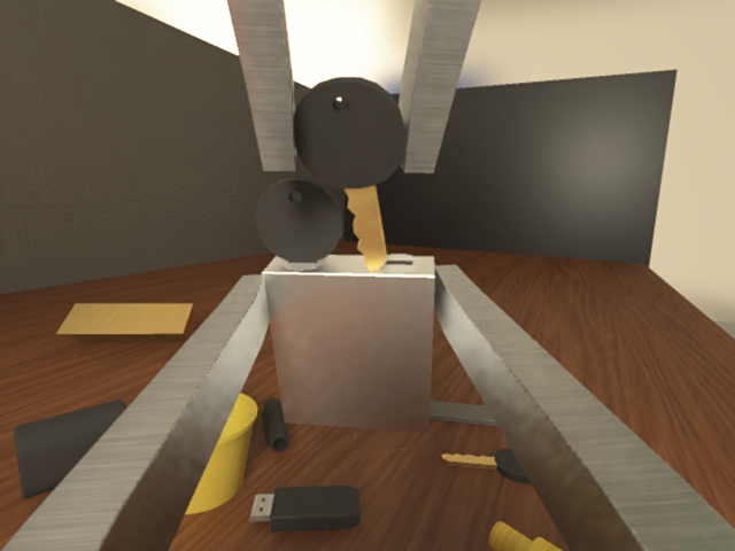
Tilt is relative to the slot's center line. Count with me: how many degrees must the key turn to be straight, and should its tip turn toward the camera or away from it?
17 degrees, toward the camera.
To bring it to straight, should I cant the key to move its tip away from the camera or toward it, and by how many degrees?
Tip toward the camera, 17°
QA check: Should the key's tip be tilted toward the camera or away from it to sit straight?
The tip should be tilted 17° toward the camera.
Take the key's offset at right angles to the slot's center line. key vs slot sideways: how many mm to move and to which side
7.5 mm, right
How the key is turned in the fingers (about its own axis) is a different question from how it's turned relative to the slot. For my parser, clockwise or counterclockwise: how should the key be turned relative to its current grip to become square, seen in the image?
counterclockwise
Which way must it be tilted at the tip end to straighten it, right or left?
left
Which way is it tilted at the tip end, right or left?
right
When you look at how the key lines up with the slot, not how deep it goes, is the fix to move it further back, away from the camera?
Yes
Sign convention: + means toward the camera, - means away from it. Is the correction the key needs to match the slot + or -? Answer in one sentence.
The correction is -.
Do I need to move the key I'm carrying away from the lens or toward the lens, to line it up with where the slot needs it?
I need to move it away from the lens.
